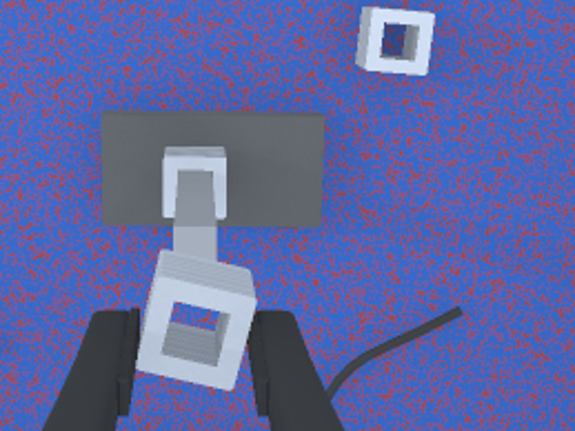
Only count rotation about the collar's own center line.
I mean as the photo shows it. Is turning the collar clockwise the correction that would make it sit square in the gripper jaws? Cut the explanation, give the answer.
No
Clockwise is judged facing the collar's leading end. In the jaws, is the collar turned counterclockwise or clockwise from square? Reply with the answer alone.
Counterclockwise
